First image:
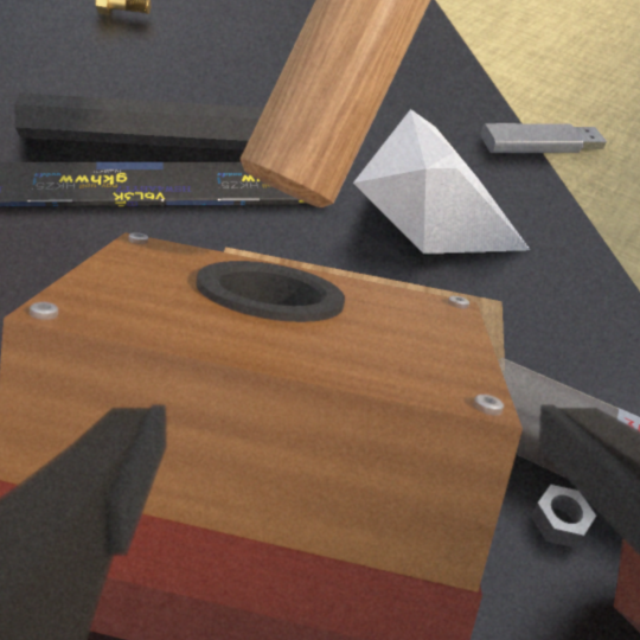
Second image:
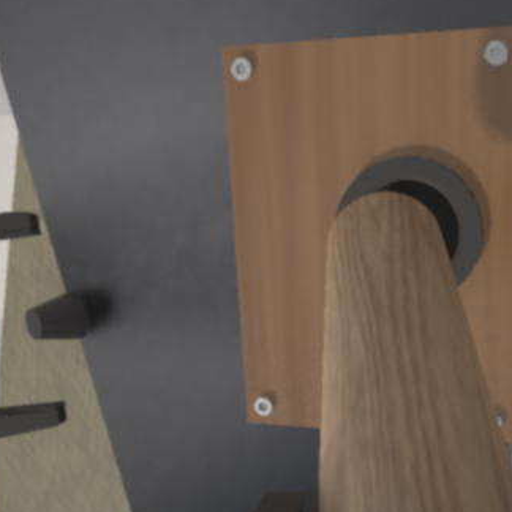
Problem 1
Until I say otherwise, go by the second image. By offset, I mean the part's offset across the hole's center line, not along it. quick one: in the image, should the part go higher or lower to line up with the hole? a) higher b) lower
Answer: b
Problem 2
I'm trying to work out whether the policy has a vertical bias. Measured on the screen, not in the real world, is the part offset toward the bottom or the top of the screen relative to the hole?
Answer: Top
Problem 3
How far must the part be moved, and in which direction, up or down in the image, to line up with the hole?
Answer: 1.1 mm down
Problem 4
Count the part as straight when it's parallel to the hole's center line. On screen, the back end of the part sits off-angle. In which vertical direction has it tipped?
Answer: Down
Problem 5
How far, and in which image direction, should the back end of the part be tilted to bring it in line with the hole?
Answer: 16.0° to the left
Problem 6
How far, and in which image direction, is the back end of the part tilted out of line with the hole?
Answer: 16.0° to the right
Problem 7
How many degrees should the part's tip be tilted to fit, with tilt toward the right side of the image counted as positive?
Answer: 16.0°
